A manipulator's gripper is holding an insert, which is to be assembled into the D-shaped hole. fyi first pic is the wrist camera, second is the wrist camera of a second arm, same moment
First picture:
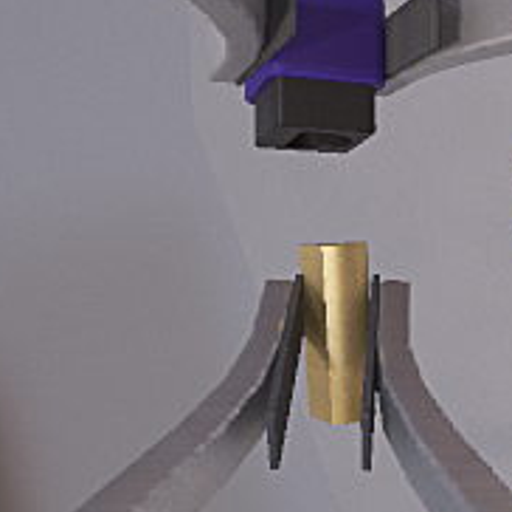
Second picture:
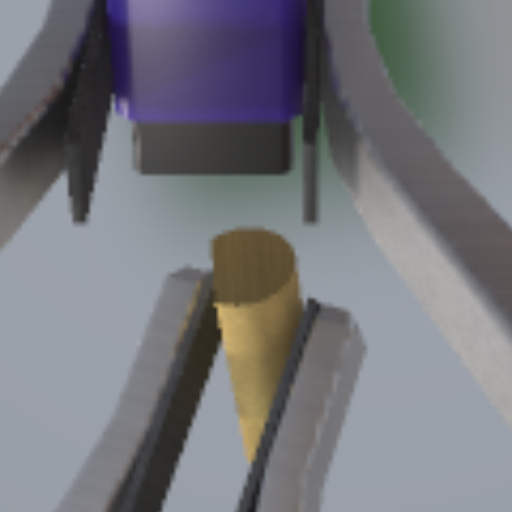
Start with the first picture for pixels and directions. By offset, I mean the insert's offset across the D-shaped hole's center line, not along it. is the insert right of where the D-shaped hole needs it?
yes
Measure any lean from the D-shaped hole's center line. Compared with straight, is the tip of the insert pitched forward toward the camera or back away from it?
The tip is pitched forward toward the camera.
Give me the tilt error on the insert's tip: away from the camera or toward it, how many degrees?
Toward the camera, 9°
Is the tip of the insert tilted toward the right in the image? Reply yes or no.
no
